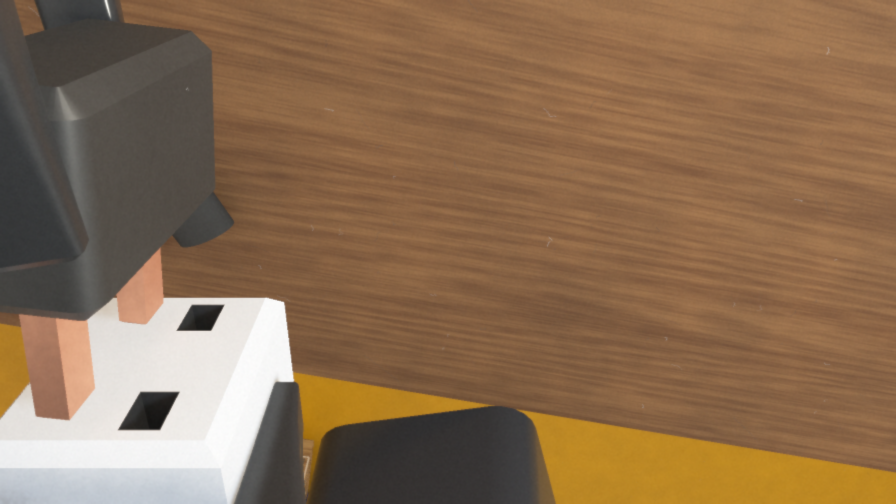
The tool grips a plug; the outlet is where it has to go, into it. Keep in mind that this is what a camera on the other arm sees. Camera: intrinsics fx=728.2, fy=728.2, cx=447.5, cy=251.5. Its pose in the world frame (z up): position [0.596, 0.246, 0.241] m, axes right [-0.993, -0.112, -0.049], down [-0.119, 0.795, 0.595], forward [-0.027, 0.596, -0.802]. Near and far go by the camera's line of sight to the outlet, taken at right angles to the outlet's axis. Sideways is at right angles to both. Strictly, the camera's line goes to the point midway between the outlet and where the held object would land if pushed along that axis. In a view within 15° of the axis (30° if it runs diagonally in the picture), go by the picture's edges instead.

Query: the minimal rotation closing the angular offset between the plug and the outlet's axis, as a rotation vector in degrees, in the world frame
[-3, -1, 6]
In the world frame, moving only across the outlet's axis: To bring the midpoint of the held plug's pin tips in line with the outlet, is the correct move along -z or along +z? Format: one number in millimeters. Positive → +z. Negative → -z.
-4.3
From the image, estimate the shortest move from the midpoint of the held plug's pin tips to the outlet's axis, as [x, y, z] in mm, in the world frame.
[-7.3, -0.2, -4.3]
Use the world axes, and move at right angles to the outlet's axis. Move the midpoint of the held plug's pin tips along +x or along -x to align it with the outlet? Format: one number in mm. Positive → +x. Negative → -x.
-7.3
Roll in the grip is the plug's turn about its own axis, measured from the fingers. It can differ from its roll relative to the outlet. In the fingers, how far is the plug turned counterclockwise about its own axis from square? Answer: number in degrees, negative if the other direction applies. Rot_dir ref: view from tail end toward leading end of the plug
-16
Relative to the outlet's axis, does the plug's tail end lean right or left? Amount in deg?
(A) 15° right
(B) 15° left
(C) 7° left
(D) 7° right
D
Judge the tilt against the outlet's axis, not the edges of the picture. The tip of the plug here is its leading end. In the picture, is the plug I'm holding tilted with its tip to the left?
Yes
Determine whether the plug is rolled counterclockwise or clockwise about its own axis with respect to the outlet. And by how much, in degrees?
Clockwise, 2°
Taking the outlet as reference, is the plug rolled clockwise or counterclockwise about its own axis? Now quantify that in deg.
Clockwise, 2°
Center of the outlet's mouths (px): (177, 359)
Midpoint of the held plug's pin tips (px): (108, 355)
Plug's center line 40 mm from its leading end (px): (76, 54)
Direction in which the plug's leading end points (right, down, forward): [-0.11, 0.90, 0.42]
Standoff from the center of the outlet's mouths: 3.6 mm
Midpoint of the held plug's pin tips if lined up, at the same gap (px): (173, 338)
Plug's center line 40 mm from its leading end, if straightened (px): (29, 55)
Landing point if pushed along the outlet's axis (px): (114, 376)
